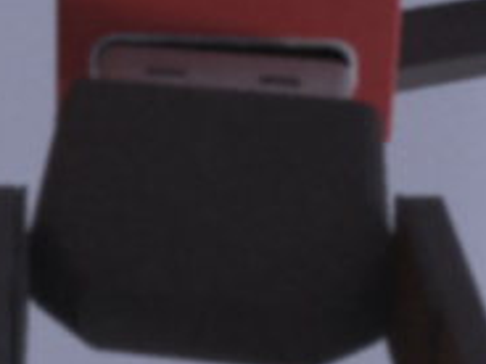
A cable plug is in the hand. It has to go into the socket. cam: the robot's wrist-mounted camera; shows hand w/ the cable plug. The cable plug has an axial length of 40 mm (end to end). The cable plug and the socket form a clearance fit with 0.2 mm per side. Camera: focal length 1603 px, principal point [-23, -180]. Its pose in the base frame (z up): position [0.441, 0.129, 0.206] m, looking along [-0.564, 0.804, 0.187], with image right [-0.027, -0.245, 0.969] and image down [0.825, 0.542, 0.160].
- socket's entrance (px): [222, 69]
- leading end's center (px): [224, 76]
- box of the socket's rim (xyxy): [97, 39, 350, 99]
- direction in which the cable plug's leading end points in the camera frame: [0.19, -0.41, 0.89]
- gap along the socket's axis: 2 mm
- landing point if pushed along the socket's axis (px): [223, 69]
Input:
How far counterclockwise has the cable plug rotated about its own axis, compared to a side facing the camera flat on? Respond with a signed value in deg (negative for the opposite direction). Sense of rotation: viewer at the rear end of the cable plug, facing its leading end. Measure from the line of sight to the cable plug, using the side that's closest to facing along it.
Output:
2
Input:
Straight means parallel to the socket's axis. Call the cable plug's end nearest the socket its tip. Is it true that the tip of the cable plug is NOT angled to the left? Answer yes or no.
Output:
yes
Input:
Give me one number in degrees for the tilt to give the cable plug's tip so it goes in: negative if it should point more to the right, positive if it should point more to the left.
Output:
+7°
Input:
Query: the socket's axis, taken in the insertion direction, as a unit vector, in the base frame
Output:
[-0.79, 0.57, 0.21]
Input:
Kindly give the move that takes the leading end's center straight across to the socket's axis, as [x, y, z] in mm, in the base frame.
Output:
[0.0, 0.0, 0.0]
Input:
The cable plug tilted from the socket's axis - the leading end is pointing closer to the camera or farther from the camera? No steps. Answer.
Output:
closer
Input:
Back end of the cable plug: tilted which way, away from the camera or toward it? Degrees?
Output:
Away from the camera, 5°
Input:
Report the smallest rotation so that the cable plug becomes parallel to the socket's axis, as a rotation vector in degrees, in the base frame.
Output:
[-4, -3, -7]
